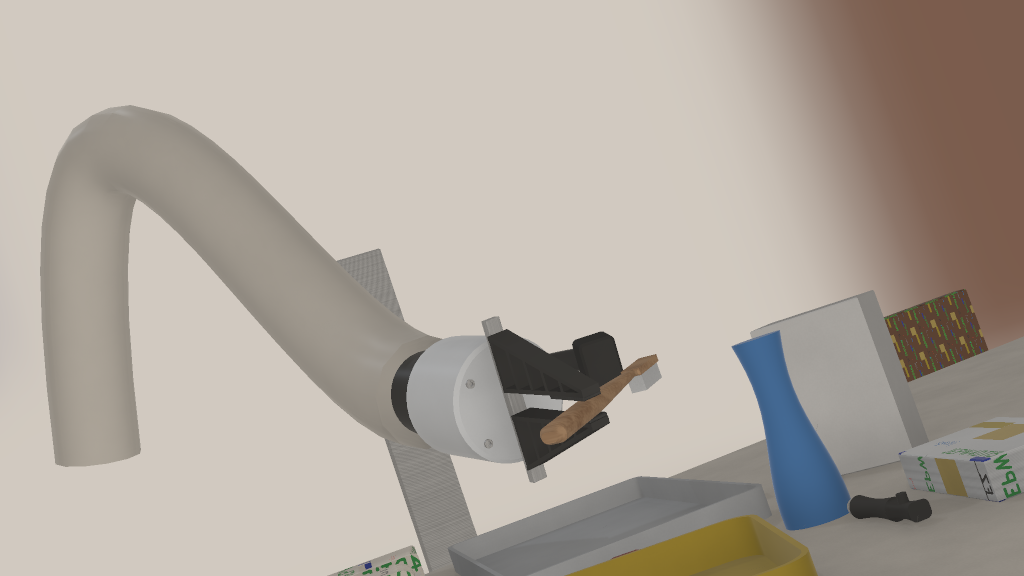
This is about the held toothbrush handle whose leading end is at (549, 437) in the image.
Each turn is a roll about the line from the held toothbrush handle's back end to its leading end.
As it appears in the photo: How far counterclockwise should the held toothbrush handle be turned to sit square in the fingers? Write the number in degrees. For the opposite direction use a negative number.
-5
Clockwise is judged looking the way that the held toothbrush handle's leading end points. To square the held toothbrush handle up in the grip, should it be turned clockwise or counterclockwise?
Counterclockwise
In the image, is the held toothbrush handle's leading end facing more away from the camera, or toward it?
Toward
